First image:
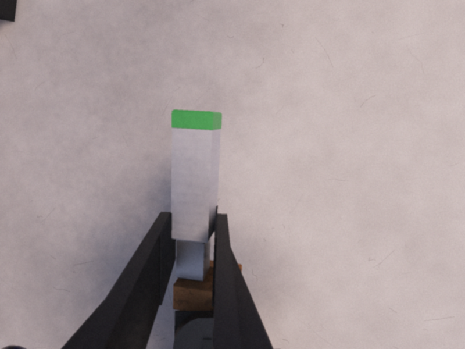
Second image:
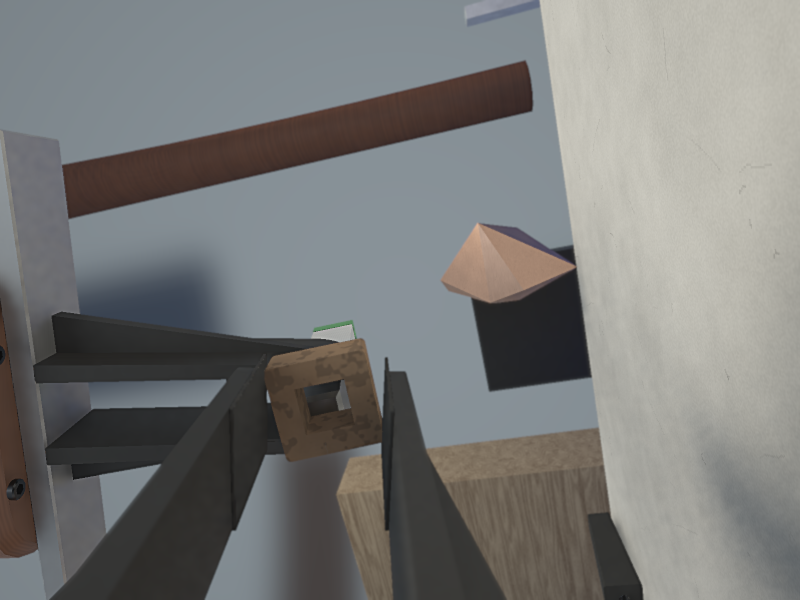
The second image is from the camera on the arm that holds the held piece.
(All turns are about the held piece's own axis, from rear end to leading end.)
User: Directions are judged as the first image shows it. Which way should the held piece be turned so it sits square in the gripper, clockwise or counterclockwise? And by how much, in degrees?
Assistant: 13.9° counterclockwise
